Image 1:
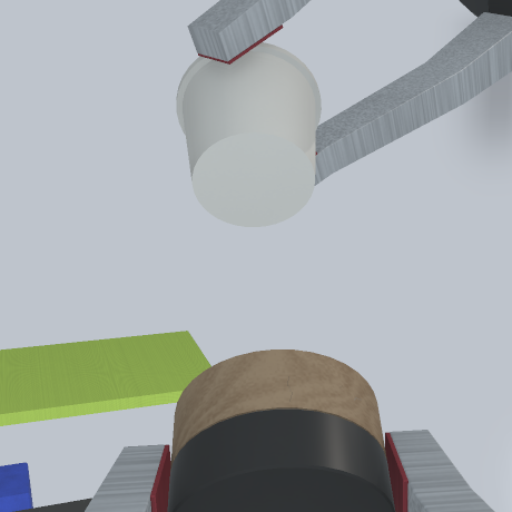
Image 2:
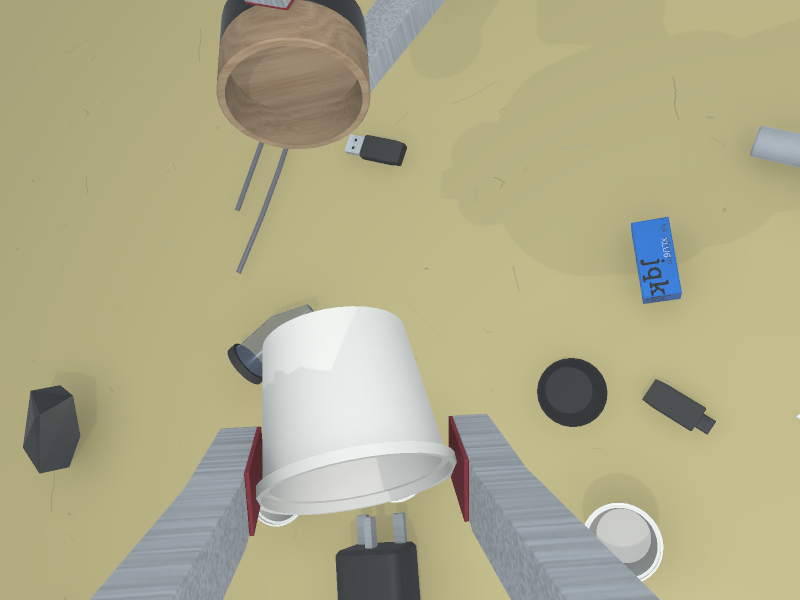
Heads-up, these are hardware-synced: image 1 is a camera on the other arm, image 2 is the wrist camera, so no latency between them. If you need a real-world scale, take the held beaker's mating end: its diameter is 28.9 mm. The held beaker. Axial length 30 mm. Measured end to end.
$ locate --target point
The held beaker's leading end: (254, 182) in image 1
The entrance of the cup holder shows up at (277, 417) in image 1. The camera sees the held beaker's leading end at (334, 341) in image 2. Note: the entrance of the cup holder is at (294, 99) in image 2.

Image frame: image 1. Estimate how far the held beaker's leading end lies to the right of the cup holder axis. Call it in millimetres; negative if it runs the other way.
-3.0
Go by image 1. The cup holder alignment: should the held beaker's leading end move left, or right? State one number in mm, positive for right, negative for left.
3.0
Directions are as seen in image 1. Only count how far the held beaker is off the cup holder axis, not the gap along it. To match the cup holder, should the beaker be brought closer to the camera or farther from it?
Farther
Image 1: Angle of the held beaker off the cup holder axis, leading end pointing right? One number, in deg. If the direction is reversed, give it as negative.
1
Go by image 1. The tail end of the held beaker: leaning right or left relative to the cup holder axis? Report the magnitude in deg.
Left, 1 degree
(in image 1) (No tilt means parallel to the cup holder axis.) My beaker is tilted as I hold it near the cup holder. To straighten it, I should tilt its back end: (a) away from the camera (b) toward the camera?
a
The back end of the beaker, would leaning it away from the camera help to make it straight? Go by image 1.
Yes
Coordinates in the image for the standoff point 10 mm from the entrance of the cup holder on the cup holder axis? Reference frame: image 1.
(275, 377)
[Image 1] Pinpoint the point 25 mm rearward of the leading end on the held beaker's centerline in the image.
(250, 117)
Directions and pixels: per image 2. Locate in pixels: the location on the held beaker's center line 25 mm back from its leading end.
(354, 461)
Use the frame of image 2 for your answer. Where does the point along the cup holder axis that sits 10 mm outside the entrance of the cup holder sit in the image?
(294, 131)
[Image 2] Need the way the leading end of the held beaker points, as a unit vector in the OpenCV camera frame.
[-0.19, -0.86, 0.46]
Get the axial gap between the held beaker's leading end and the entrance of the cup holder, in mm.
65.0 mm
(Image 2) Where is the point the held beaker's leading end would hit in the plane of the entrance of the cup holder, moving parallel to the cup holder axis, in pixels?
(327, 102)
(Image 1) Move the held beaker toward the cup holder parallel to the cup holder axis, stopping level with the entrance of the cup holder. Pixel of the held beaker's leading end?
(259, 392)
